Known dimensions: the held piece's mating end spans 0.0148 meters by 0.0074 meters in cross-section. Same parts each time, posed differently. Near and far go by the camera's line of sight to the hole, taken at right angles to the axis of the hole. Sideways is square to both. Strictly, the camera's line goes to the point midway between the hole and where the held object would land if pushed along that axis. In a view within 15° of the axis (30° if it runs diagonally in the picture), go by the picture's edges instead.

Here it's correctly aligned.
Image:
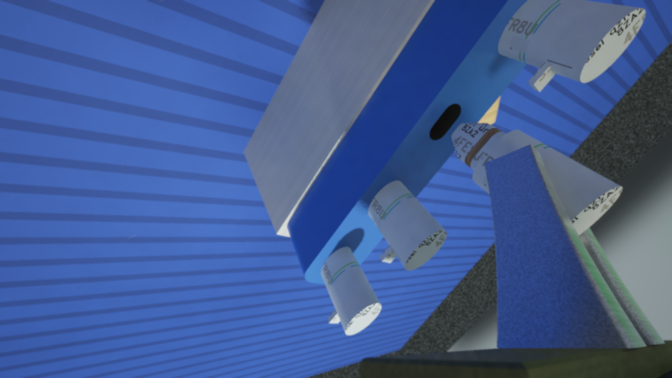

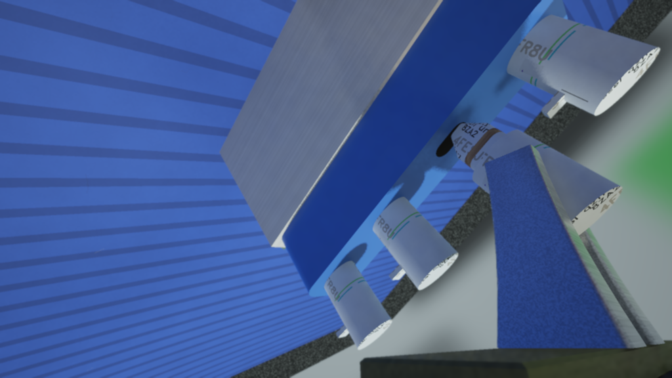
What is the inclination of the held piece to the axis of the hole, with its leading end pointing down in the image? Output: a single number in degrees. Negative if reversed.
+0.7

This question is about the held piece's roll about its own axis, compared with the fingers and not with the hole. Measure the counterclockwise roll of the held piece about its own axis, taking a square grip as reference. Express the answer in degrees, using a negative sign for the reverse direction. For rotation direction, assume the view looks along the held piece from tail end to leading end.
0.0
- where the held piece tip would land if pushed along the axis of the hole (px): [455, 129]
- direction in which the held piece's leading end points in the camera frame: [-0.36, -0.58, 0.74]

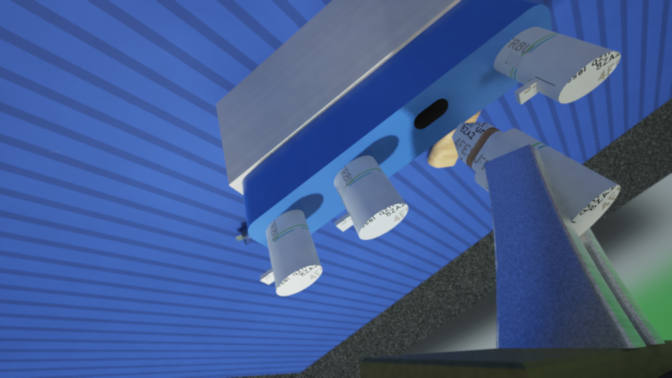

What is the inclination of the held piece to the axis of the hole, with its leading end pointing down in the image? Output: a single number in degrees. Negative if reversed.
+4.0

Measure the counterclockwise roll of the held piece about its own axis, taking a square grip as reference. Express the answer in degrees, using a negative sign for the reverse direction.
+13.2
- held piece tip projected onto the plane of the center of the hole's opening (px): [434, 111]
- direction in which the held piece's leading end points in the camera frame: [-0.36, -0.58, 0.74]

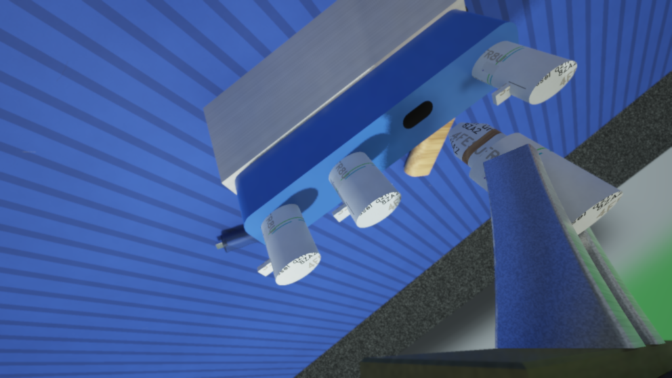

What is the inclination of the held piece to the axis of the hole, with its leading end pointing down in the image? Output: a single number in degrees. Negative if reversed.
0.0

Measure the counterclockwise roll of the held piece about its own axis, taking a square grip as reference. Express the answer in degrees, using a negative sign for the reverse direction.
-22.1
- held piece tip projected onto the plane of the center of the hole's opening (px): [413, 101]
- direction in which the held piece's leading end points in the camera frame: [-0.40, -0.59, 0.70]

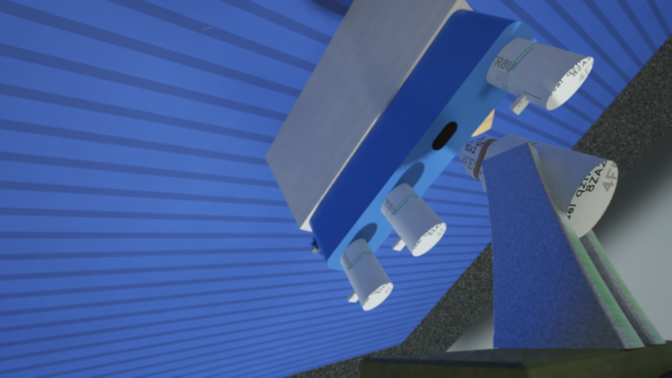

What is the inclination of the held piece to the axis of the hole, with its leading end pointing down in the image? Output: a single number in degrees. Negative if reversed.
+8.8

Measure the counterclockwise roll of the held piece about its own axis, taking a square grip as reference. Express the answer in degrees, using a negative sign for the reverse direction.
+17.7
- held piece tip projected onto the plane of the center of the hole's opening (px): [426, 122]
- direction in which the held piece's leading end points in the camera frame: [-0.22, -0.35, 0.91]

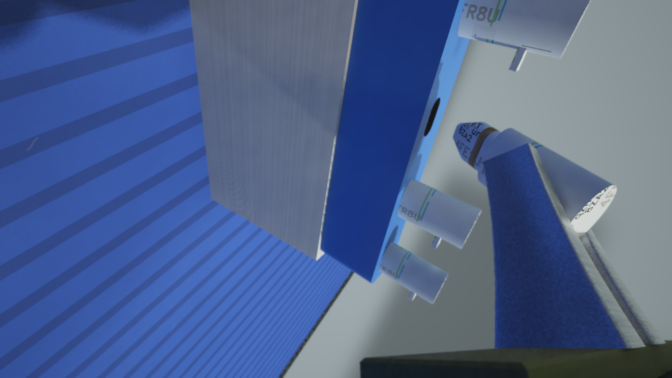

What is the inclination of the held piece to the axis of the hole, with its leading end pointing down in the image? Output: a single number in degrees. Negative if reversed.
-10.7

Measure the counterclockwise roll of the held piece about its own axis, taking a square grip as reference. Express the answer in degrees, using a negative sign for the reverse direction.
+28.9
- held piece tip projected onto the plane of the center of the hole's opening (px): [429, 120]
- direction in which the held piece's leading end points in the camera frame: [-0.36, -0.58, 0.74]
